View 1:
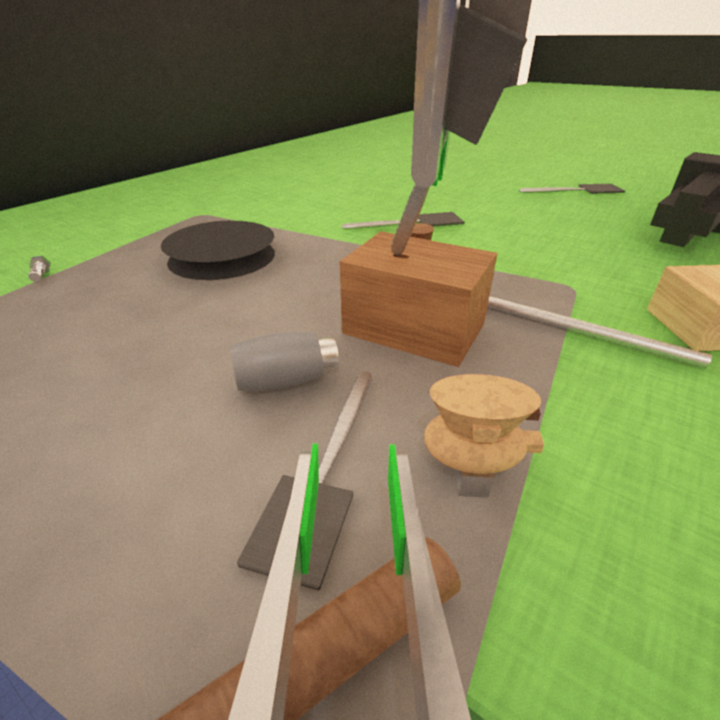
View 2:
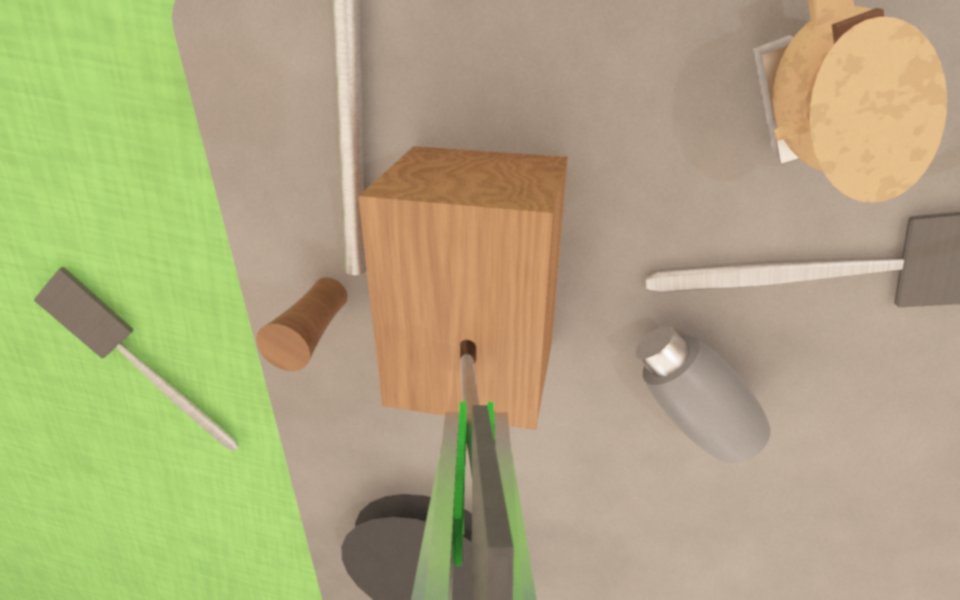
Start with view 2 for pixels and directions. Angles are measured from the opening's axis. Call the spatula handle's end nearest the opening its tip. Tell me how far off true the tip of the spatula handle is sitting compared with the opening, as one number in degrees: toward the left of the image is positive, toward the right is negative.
7°

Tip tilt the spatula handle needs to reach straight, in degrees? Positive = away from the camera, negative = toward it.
-25°

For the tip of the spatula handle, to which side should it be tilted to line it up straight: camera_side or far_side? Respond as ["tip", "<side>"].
["tip", "camera_side"]

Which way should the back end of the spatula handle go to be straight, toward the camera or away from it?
Away from the camera, by 25°.

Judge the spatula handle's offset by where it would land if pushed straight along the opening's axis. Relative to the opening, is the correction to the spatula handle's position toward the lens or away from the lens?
Toward the lens

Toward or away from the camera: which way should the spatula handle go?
Toward the camera
